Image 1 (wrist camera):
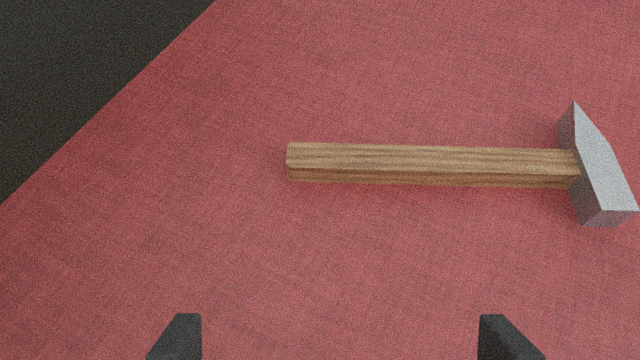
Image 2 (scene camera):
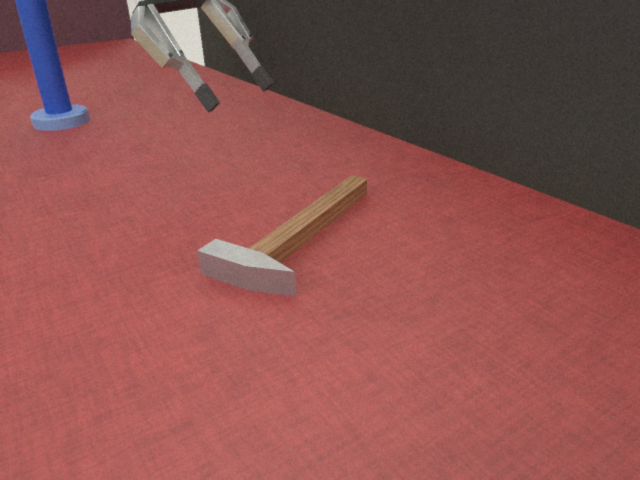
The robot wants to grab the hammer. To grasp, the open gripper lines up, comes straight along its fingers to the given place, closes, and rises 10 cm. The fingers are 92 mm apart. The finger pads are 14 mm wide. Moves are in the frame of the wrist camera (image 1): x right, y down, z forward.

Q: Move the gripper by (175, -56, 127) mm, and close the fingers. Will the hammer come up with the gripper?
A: Yes

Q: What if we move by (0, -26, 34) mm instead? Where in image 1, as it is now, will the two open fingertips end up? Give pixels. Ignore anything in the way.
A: (225, 242) and (446, 244)

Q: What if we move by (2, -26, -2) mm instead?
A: (205, 258) and (484, 260)

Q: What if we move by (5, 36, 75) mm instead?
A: (254, 350) and (431, 350)
